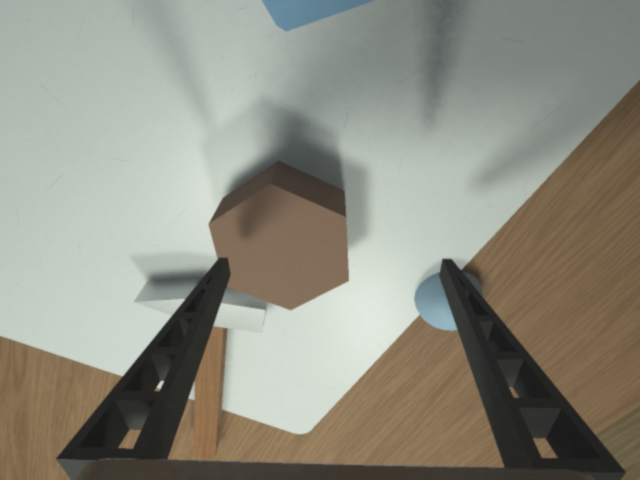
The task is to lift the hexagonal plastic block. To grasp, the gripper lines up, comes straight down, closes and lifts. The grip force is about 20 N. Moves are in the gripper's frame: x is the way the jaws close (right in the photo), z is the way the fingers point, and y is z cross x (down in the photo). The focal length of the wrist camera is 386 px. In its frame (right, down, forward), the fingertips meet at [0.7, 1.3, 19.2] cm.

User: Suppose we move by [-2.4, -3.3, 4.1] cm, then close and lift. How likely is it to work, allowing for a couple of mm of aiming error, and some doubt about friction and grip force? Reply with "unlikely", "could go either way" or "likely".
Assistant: unlikely

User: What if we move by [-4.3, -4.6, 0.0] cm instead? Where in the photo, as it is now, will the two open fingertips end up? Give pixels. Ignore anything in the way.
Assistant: [119, 182] and [357, 182]

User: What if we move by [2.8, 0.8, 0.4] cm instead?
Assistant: [286, 274] and [492, 276]
